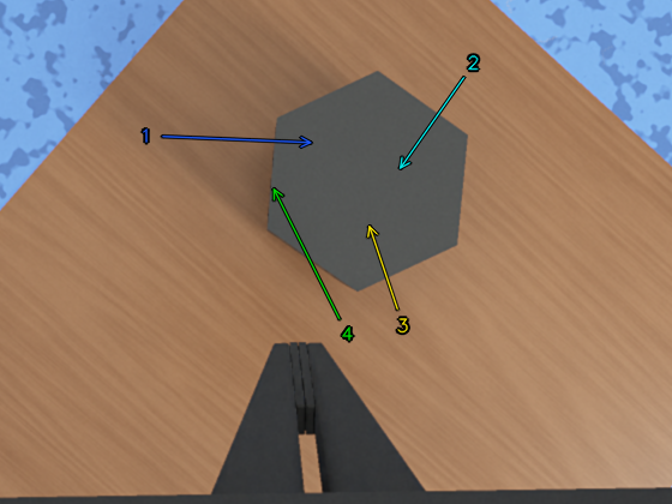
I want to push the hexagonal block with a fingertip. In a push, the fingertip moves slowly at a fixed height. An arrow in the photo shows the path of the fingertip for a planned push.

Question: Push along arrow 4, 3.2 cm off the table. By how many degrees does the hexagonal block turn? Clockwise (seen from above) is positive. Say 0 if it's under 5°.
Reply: 21
